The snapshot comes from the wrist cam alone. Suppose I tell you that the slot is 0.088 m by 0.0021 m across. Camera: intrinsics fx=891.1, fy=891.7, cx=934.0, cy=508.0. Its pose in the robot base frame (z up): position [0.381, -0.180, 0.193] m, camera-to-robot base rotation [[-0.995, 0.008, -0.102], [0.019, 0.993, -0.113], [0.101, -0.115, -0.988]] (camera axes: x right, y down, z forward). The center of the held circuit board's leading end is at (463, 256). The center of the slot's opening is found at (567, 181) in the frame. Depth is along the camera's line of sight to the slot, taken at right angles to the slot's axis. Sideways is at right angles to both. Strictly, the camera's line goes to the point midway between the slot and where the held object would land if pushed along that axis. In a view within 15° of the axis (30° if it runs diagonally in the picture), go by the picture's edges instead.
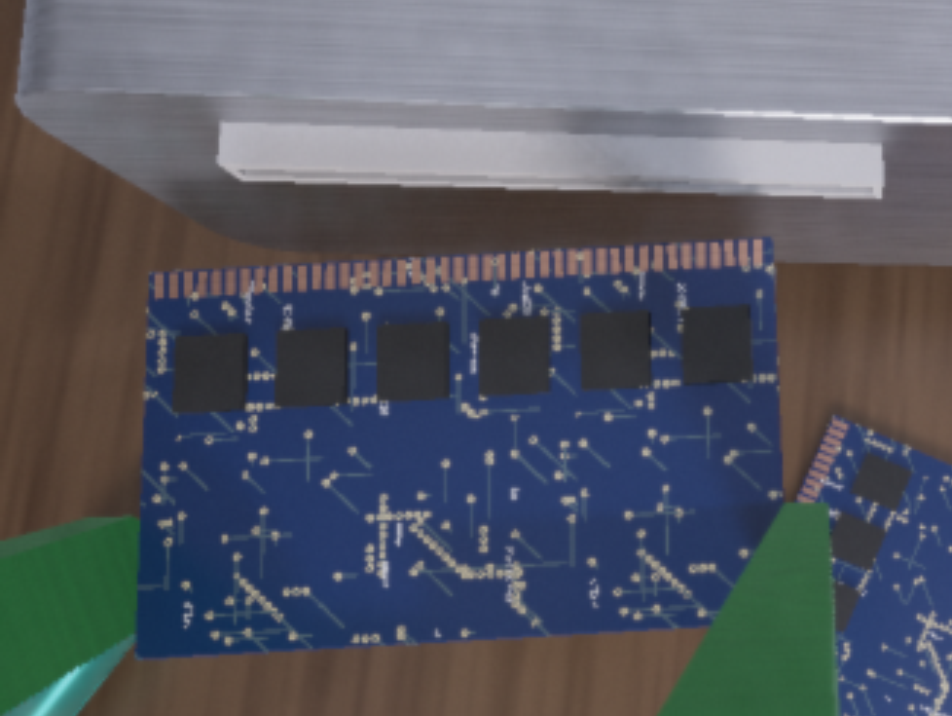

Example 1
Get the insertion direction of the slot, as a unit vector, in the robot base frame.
[0.00, -1.00, 0.00]
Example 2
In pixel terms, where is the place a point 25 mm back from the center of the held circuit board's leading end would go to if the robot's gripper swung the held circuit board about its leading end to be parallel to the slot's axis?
(456, 430)
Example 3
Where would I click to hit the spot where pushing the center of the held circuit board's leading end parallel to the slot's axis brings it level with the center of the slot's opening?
(466, 179)
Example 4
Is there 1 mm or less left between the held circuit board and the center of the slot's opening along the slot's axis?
No
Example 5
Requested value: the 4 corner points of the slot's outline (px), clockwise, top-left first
(247, 169), (862, 186), (862, 193), (257, 176)
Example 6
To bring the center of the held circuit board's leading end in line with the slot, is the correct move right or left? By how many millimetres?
Right, 13.1 mm
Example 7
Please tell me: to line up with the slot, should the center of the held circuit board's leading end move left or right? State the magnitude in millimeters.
Right, 13.1 mm
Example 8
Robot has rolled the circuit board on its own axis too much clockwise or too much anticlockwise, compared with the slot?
anticlockwise
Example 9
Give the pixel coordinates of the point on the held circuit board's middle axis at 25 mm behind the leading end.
(463, 430)
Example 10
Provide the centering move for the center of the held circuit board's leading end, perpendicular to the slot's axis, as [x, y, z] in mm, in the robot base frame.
[-14.0, 0.0, 0.3]
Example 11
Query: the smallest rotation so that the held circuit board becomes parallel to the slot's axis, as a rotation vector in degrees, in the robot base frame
[0, 0, -2]
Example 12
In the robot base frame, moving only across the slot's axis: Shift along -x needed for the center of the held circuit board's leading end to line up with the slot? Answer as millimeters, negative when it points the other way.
14.0
